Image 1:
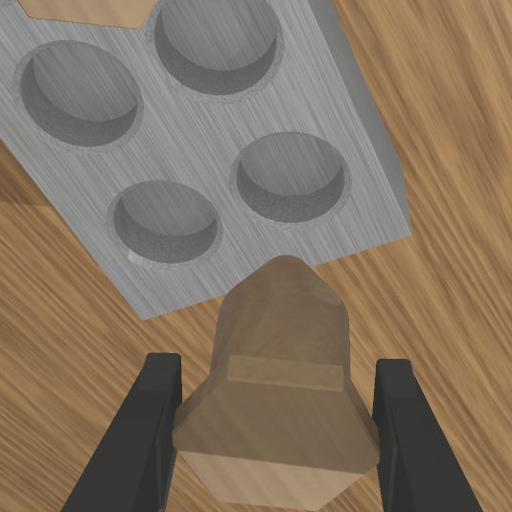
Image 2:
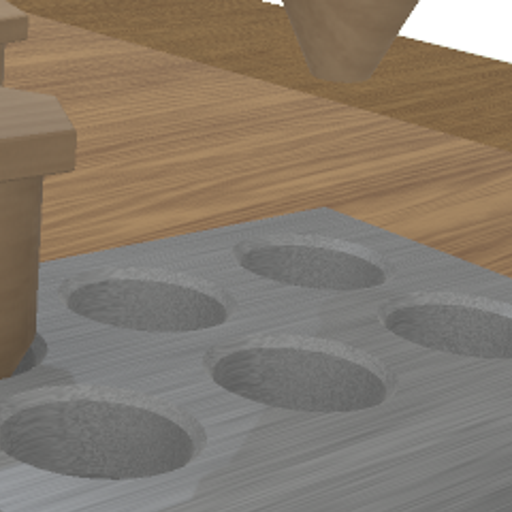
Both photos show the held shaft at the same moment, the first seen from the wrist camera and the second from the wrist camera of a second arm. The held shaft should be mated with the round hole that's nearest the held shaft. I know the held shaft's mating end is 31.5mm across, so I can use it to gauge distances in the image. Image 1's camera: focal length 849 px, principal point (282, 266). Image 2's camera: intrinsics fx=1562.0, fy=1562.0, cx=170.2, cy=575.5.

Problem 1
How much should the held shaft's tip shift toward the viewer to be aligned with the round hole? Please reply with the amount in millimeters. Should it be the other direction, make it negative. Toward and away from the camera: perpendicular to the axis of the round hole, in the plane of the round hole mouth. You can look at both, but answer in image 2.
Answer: -0.1

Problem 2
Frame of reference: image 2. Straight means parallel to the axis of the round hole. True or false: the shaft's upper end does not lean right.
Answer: true

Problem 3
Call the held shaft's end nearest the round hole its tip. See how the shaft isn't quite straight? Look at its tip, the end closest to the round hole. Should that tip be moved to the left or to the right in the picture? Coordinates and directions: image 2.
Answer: Left

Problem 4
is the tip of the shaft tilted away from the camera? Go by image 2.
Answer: yes

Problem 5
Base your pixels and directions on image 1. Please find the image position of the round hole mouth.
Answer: (290, 184)

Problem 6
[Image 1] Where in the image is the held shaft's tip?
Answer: (286, 273)

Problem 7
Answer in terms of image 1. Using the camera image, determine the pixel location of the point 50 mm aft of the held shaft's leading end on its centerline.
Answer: (277, 420)

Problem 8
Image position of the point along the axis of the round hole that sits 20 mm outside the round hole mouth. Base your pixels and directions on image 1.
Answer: (288, 226)

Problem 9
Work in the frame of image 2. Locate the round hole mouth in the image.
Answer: (313, 260)

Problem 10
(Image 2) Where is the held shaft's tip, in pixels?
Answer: (340, 74)

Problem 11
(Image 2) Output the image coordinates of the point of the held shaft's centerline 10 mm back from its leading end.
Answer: (345, 24)

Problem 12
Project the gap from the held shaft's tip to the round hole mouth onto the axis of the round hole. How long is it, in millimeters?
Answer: 39.6 mm

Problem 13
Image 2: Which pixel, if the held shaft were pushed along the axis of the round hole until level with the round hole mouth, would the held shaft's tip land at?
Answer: (314, 260)

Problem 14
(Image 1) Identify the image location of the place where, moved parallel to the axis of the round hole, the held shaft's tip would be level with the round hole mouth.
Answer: (289, 184)
